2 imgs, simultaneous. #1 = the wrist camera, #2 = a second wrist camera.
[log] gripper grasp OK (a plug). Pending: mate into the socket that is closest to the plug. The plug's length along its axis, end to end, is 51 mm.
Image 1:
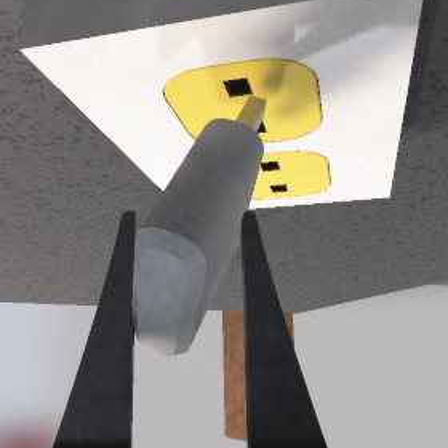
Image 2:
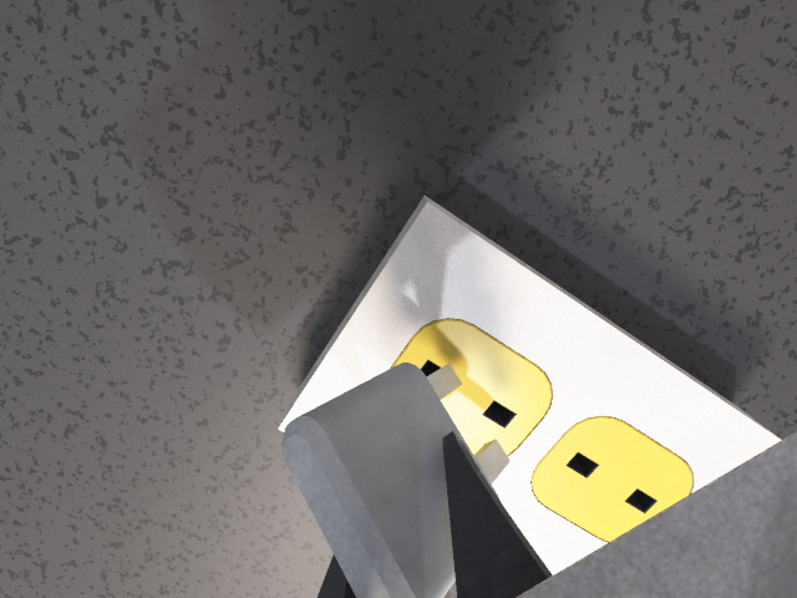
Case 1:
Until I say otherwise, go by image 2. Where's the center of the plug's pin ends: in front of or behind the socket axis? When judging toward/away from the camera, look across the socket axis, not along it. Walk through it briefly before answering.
Image 2: leading end at (474, 413), socket at (467, 394)
Image 1: leading end at (248, 142), socket at (246, 109)
Let g be the gap along the axis, d the offset away from image 2's camera, and s the offset to the right in image 2
s ≈ 0.7 mm
In image 2 it looks 4.9 mm out along the axis: 0.49 g + 0.87 d = 4.9
In image 1 it looks 8.0 mm out along the axis: 0.9 g + 0.37 d + 0.24 s = 8.0
Solving: g = 8.3 mm, d = 1.0 mm
Answer: Behind

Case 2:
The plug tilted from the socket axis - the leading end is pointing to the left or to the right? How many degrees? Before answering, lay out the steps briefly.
Leading end at (474, 413)
50 mm back along its center line: (341, 527)
If it were straight, that would be at (518, 588)
The difference has a component of 163.7 px to the left
At about 6.15 px/mm, that's 163.7 / 6.15 = 26.6 mm
Its rear end leans asin(26.6 / 50) = 32° that way, so its leading end points to the right
Answer: 32° right

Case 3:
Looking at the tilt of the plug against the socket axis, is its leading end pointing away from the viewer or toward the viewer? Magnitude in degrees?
13° away

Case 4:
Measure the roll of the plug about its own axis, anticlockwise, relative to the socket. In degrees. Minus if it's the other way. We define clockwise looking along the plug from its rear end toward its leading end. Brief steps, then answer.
Across its leading end, its midline runs from (445, 365) to (505, 462)
Matched to the socket, that would run from (436, 373) to (516, 455)
So it's rolled about 16° clockwise
Answer: -16

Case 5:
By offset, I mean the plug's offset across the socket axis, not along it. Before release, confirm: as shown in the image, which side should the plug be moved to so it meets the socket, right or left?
Left

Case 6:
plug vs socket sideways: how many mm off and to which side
0.7 mm, right
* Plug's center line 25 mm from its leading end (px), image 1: (210, 213)
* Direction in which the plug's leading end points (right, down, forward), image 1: [0.39, -0.67, 0.63]
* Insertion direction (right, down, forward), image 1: [-0.01, -0.96, 0.29]
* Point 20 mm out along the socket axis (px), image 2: (477, 436)
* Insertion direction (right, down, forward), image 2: [0.03, -0.29, 0.96]
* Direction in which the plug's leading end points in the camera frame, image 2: [0.58, -0.19, 0.79]
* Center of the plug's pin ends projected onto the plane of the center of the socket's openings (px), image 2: (470, 396)
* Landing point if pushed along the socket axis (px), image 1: (247, 111)

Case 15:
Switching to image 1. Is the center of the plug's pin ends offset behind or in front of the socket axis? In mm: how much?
1.1 mm behind
